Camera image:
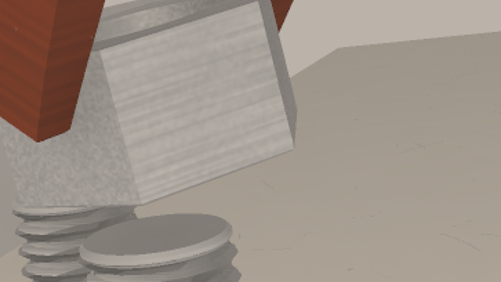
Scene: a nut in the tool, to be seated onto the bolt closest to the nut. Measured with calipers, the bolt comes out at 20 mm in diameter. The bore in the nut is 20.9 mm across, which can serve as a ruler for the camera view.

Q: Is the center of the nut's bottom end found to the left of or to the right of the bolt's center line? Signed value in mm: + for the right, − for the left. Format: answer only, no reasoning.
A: +2.7
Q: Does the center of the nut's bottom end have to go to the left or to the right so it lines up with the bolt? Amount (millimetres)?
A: Left, 2.7 mm
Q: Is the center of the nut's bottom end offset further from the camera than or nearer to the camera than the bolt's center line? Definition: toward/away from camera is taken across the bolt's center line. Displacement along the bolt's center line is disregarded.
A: Nearer
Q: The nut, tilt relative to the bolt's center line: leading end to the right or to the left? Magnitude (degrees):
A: Right, 7 degrees
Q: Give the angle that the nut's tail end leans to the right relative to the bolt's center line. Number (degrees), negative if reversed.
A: -7
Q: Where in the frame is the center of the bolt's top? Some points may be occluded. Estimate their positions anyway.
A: (155, 233)
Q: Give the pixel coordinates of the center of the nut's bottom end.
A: (166, 158)
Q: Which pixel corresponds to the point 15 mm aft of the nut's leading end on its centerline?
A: (134, 39)
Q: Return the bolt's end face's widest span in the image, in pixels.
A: 145 px
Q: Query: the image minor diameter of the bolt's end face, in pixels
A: 36 px
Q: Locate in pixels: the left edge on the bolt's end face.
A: (83, 243)
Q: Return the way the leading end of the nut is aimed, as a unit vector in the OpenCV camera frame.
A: [0.26, 0.95, 0.17]
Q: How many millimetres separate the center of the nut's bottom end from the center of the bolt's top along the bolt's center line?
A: 9.6 mm
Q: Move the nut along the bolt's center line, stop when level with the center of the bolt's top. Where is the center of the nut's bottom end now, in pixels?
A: (177, 234)
